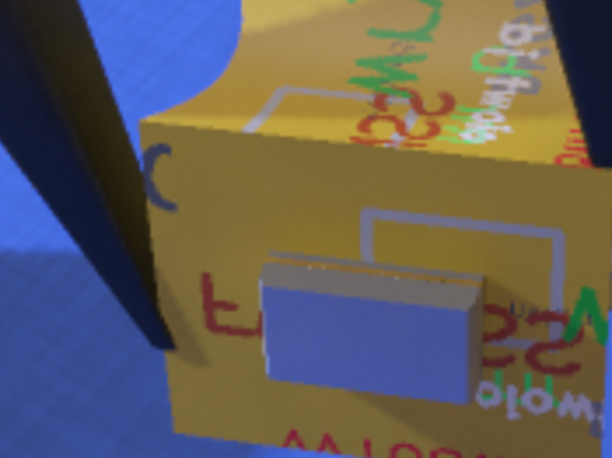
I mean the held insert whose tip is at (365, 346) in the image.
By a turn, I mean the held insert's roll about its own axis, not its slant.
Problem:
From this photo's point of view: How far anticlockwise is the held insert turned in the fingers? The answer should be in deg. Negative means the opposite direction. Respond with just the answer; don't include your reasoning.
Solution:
-17

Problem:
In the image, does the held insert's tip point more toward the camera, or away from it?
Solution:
toward
